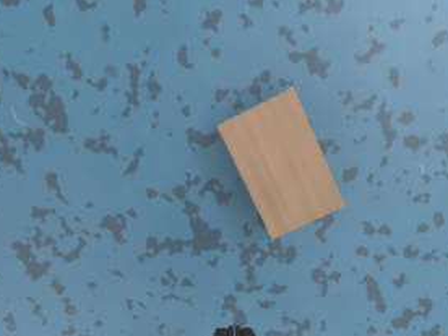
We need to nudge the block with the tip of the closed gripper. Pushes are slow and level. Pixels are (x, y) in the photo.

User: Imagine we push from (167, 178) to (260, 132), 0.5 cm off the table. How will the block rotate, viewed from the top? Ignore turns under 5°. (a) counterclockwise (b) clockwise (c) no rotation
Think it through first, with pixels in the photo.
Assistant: In the photo, it goes mostly right.
The center of mass is at (280, 164).
The push's line passes above the center of mass.
Pushing right, above the center of mass, turns it clockwise.
Answer: b
